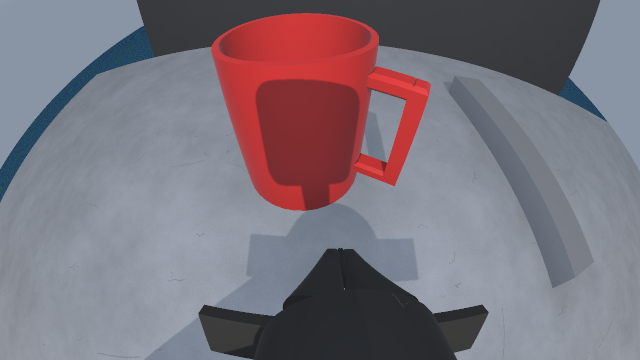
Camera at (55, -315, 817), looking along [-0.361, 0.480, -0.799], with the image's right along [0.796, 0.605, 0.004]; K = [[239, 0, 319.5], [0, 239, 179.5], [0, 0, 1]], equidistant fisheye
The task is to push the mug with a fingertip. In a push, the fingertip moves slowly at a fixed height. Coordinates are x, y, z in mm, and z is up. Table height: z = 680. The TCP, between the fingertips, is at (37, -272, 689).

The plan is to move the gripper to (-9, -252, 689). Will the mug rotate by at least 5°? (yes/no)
yes

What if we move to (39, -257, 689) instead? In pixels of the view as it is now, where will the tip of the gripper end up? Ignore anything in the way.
(357, 235)
